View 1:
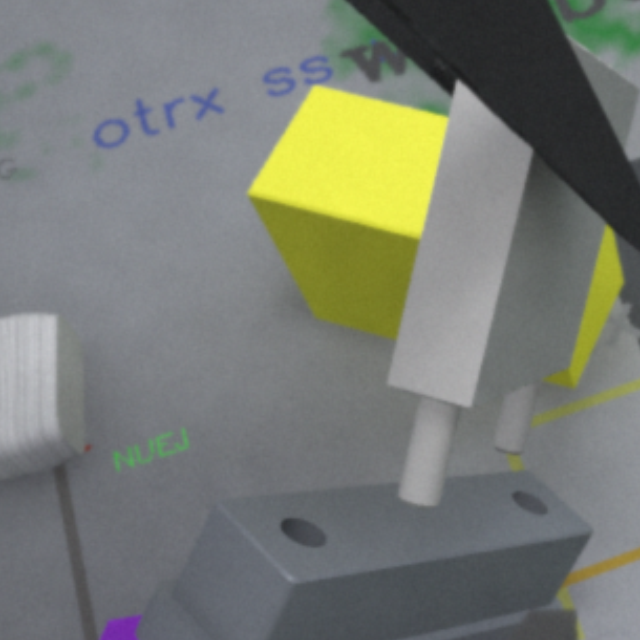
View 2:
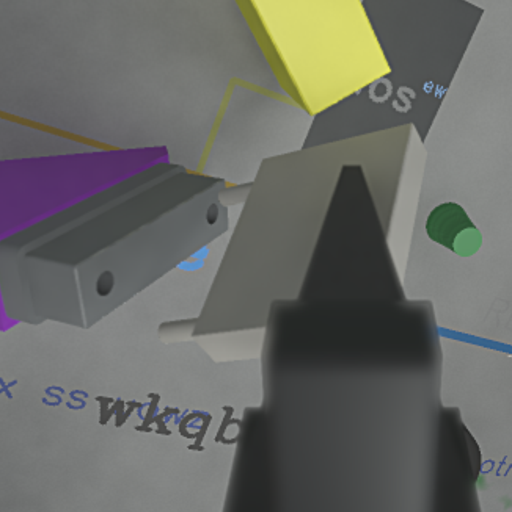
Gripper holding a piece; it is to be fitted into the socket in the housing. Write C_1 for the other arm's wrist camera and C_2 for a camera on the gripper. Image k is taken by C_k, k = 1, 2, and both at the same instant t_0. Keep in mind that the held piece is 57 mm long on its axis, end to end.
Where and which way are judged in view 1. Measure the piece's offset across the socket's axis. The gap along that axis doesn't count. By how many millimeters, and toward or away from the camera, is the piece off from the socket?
1 mm toward the camera.
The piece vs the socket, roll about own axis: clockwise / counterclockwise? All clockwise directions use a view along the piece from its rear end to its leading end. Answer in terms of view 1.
Counterclockwise
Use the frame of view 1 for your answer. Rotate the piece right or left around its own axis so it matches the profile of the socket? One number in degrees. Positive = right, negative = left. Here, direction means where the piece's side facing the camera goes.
-25.0
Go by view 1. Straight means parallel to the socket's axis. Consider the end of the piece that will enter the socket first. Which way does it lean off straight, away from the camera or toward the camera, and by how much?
Toward the camera, 12.6°
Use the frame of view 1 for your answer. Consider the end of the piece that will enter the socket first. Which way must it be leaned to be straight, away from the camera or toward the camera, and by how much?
Away from the camera, 12.6°
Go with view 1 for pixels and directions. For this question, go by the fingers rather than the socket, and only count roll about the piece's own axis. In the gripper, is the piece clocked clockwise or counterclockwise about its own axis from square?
Counterclockwise
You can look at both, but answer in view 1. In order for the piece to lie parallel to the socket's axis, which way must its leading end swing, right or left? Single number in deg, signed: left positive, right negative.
+14.2
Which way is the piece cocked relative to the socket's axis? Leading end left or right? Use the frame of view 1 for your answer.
Right
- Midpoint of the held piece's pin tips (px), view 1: [467, 474]
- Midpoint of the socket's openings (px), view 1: [428, 516]
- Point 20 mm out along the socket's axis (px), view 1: [492, 397]
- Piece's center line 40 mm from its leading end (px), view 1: [538, 181]
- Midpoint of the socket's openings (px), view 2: [164, 245]
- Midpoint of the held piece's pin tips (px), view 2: [195, 260]
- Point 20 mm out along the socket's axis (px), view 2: [232, 258]
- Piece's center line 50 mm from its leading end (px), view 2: [375, 227]
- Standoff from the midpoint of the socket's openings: 9 mm
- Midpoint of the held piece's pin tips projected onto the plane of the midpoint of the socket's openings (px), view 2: [165, 254]
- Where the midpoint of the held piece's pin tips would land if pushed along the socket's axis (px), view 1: [438, 527]
